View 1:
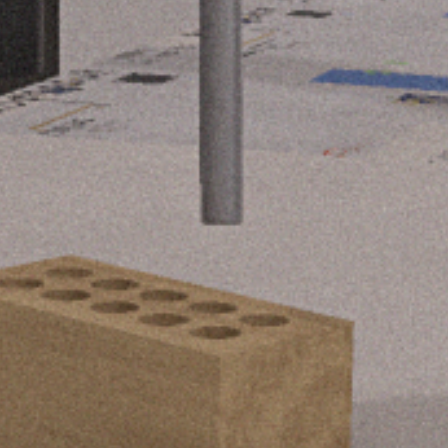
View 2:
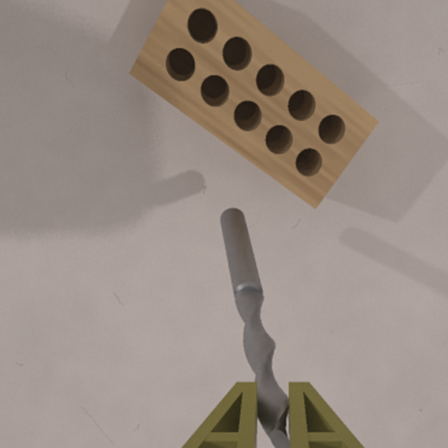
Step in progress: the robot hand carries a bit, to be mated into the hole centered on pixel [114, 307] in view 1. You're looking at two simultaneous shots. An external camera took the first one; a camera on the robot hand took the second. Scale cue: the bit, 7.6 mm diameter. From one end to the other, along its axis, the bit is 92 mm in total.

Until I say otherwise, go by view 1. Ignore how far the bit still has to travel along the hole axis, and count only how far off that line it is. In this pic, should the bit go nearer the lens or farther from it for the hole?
Nearer
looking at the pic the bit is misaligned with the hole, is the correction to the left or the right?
to the left
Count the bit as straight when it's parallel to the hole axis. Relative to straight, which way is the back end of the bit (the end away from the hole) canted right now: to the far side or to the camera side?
Far side
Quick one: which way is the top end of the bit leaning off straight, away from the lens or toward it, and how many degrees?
Away from the lens, 13°
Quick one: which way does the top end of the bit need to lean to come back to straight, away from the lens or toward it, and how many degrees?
Toward the lens, 13°
